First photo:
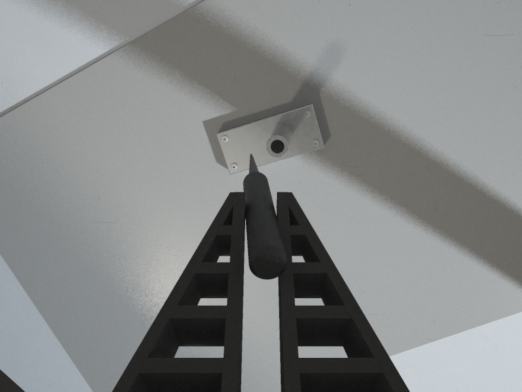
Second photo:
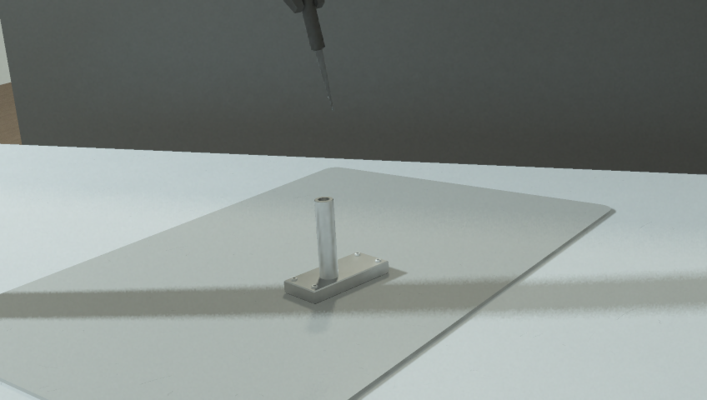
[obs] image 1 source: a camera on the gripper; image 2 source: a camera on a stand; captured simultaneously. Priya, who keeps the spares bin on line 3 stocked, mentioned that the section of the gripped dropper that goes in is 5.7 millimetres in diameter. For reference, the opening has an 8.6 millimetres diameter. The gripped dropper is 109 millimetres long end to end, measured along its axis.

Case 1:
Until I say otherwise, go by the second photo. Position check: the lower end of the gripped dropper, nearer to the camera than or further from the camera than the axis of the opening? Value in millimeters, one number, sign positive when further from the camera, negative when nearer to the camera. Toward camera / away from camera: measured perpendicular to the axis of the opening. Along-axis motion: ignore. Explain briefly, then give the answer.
Tip at (333,111), opening at (323,199)
Gap along the axis ≈ 63.7 mm
Pushed straight in, it lands at (339,199)
Its miss has a component of 1.5 px nearer to the camera
Scale that way ≈ 0.41 px/mm
Offset = 1.5 / 0.41 = 3.7 mm
Final answer: -3.7
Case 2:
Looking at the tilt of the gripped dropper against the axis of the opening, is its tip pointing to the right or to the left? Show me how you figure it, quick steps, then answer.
Tip at (333,111)
50 mm back along its center line: (315,39)
If it were straight, that would be at (328,37)
The difference has a component of 12.6 px to the left
At about 1.5 px/mm, that's 12.6 / 1.5 = 8.4 mm
Its tail end leans asin(8.4 / 50) = 10° that way, so its tip points to the right
Final answer: right
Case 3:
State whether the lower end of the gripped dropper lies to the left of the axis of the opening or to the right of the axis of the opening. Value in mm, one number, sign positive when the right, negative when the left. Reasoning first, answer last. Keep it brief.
Tip at (333,111), opening at (323,199)
Gap along the axis ≈ 63.7 mm
Pushed straight in, it lands at (339,199)
Its miss has a component of 15.2 px to the right
Scale that way ≈ 1.41 px/mm
Offset = 15.2 / 1.41 = 10.8 mm
Final answer: +10.8
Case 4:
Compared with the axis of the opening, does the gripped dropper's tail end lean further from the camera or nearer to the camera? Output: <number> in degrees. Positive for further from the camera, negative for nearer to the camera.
-1
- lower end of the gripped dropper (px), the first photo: (251,154)
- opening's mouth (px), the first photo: (277,146)
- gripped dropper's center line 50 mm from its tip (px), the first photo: (256,188)
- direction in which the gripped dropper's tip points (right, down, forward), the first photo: [-0.06, -0.34, 0.94]
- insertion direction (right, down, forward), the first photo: [0.10, -0.29, 0.95]
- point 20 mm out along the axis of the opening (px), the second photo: (321,172)
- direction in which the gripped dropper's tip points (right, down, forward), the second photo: [0.22, 0.92, 0.31]
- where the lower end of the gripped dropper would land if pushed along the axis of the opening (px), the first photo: (263,133)
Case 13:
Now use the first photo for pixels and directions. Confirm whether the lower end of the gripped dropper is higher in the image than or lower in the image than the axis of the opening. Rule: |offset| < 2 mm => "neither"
higher
